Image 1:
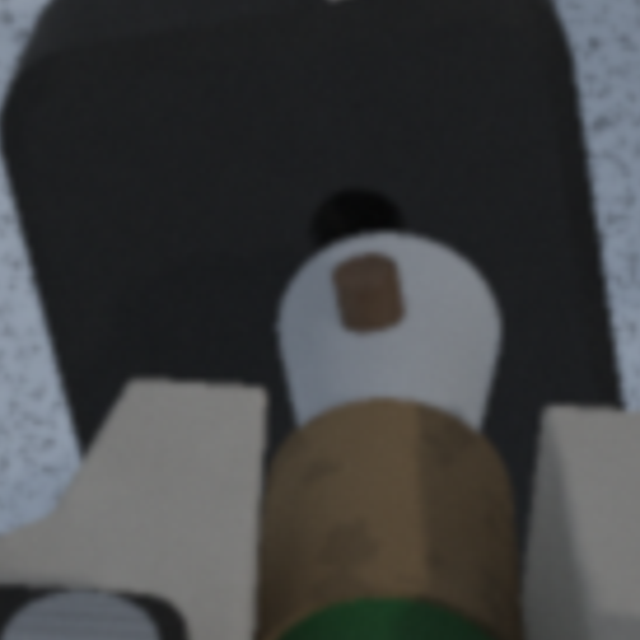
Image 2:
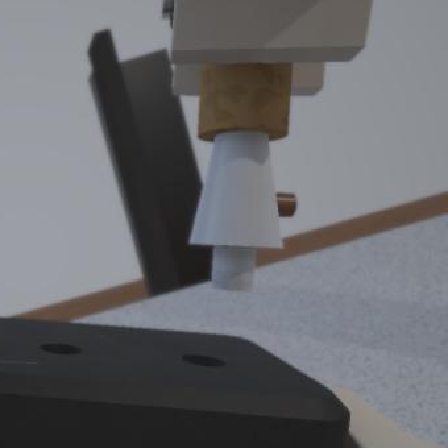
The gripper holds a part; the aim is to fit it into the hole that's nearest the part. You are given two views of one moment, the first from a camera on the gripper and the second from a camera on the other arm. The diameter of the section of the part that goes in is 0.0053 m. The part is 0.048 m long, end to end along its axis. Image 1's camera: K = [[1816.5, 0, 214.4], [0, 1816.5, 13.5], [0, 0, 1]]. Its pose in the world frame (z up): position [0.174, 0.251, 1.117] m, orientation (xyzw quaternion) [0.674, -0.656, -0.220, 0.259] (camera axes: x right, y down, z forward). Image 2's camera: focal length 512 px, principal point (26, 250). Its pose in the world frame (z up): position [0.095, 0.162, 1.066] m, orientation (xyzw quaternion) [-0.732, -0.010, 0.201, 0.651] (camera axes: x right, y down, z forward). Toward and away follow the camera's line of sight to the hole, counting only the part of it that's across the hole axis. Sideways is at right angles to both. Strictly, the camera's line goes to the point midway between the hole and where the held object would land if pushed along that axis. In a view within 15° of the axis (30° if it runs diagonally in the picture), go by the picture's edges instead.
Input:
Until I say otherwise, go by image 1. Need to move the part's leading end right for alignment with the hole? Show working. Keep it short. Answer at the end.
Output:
Tip at (388, 275), hole at (357, 232)
Gap along the axis ≈ 10.6 mm
Pushed straight in, it lands at (382, 193)
Its miss has a component of 27.4 px right
Scale that way ≈ 16.15 px/mm
Offset = 27.4 / 16.15 = 1.7 mm
Answer: no

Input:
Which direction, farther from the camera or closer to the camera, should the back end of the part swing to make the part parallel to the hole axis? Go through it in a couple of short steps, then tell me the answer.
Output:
Tip at (388, 275)
20 mm back along its center line: (388, 493)
If it were straight, that would be at (404, 483)
The difference has a component of 9.8 px farther from the camera
At about 18.44 px/mm, that's 9.8 / 18.44 = 0.5 mm
Its back end leans asin(0.5 / 20) = 1° that way, so its tip points closer to the camera
Answer: closer

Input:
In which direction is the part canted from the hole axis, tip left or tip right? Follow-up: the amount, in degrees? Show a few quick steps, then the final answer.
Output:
Tip at (388, 275)
20 mm back along its center line: (388, 493)
If it were straight, that would be at (404, 483)
The difference has a component of 16.7 px left
At about 21.77 px/mm, that's 16.7 / 21.77 = 0.8 mm
Its back end leans asin(0.8 / 20) = 2° that way, so its tip points right
Answer: 2 deg right

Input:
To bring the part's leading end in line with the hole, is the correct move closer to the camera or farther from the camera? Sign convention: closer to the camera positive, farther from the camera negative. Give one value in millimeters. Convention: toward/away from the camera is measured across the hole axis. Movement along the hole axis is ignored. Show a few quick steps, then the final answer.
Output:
Image 1: tip at (388, 275), hole at (357, 232)
Image 2: tip at (232, 289), hole at (202, 360)
Let g be the gap along the axis, d the offset away from image 1's camera, and s the offset to the right in image 1
s ≈ 1.7 mm
In image 1 it looks 2.5 mm out along the axis: 0.45 g + 0.89 d - 0.01 s = 2.5
In image 2 it looks 10.0 mm out along the axis: 0.97 g - 0.04 d - 0.23 s = 10.0
Solving: g = 10.6 mm, d = -2.5 mm
Answer: -2.5
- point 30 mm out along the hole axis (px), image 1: (369, 524)
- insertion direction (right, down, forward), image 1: [0.05, -0.34, 0.94]
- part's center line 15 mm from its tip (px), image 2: (238, 178)
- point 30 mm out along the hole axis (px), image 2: (223, 145)
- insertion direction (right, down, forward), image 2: [-0.07, 1.00, 0.07]
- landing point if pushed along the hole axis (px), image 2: (224, 365)

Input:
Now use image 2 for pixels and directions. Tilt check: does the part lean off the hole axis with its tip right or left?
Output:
right

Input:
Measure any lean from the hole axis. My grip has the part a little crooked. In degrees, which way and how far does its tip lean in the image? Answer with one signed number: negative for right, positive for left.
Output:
-2°

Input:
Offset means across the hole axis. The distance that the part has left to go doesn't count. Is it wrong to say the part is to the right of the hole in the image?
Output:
No

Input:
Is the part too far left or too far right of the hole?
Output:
right
